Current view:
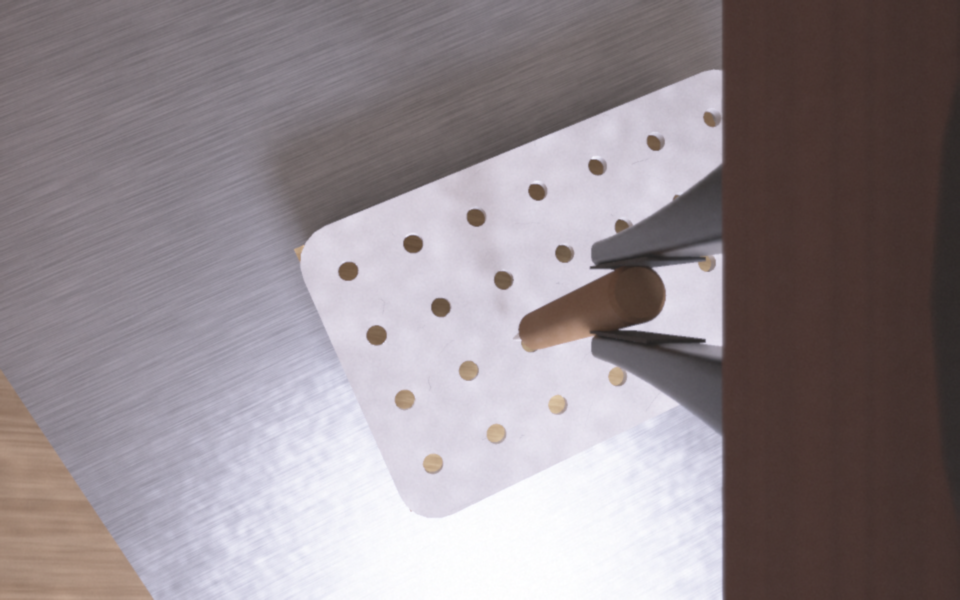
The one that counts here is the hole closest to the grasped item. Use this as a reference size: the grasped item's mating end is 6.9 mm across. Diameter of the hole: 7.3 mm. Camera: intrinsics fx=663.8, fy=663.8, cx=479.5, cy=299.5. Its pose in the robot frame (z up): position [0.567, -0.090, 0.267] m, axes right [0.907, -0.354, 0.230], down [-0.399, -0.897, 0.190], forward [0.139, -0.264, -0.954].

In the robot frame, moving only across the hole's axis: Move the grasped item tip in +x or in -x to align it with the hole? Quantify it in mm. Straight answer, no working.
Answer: 5.6 mm +x

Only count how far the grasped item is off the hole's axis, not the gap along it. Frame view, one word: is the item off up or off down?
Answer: up

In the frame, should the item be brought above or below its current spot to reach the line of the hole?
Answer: Below

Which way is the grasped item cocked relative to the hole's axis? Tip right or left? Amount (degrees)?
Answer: 1 degree left

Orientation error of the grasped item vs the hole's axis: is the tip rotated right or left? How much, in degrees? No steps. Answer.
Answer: 1 degree left

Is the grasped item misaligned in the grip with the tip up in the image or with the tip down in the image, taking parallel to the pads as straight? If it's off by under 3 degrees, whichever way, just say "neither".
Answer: Down

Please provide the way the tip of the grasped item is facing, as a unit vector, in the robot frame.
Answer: [-0.06, -0.32, -0.94]

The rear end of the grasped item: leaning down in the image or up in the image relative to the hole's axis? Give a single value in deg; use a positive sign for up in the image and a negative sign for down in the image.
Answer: 6

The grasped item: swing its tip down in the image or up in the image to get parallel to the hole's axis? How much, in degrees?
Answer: 6 degrees up

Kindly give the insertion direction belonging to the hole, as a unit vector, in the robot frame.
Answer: [0.00, -0.24, -0.97]

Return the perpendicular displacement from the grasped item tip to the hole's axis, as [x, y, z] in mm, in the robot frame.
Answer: [5.6, -4.0, 1.0]
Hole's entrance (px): (530, 342)
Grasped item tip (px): (514, 338)
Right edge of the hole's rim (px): (540, 342)
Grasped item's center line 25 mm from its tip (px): (531, 332)
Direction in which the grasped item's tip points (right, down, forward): [-0.16, 0.14, 0.98]
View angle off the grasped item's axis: 13 degrees

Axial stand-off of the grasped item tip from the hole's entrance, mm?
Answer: Can't tell exactly when looking along the axis: probably 0 to 16 mm. A side view would help.
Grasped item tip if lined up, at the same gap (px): (533, 342)
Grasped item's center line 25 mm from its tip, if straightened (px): (529, 340)
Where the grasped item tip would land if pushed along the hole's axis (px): (512, 338)
